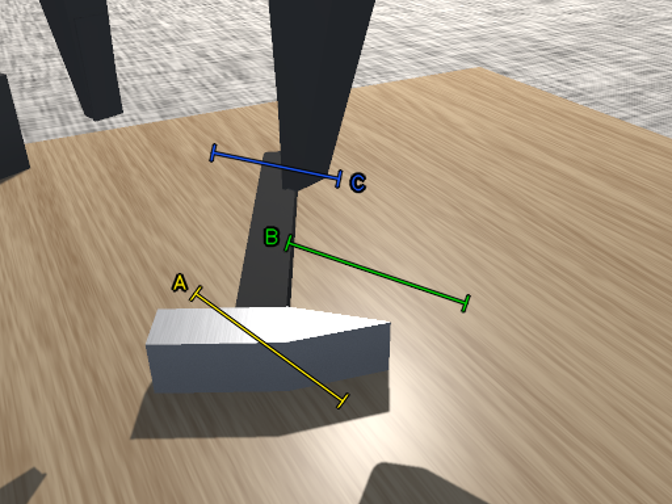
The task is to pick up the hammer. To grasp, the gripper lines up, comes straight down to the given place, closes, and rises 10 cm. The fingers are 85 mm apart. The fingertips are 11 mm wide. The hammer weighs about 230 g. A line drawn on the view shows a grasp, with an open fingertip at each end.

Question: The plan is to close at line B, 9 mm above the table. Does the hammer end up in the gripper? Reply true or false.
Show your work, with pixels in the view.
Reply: Open fingertips: (288, 242) and (465, 303)
Way in: a finger hits the hammer at (292, 225).
Answer: false
